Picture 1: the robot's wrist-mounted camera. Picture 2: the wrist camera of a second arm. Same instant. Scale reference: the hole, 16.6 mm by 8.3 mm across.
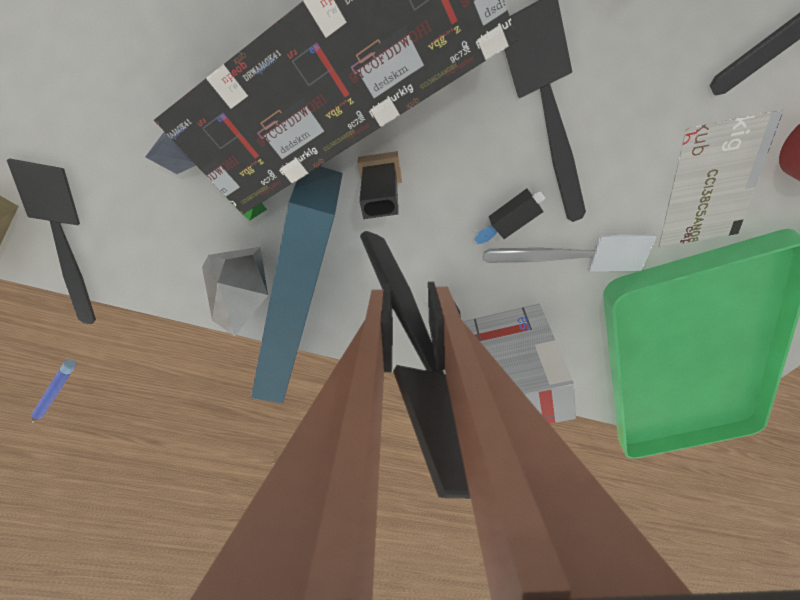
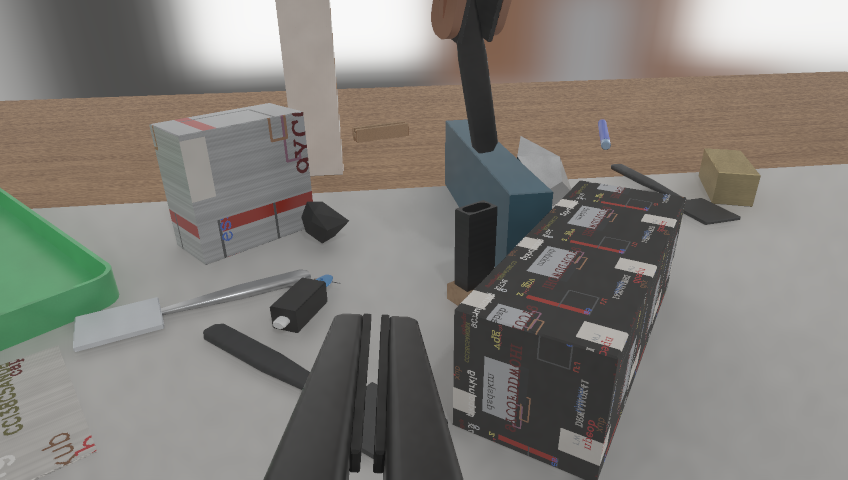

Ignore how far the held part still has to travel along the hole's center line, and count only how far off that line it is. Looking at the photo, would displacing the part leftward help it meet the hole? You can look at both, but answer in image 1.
No

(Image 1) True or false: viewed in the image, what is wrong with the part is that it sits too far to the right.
False

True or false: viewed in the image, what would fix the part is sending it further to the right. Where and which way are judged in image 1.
True

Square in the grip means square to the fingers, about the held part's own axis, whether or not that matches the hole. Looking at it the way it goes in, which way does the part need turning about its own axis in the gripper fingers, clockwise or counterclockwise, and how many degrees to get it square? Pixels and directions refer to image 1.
30° counterclockwise

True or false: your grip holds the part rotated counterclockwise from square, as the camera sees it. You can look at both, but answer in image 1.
False

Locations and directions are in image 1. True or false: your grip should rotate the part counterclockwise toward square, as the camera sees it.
True

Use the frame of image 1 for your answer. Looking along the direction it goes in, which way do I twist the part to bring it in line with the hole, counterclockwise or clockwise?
Twist it 36° counterclockwise.

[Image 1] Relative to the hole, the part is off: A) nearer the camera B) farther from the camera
A

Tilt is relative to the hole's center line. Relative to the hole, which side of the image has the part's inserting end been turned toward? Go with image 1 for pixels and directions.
Left

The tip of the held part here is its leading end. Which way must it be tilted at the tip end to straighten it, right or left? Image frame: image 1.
right

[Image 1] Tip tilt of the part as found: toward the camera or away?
As found, the tip is tilted 5° away from the camera.

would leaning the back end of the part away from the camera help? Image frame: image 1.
yes

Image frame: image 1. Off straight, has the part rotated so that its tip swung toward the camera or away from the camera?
Away from the camera
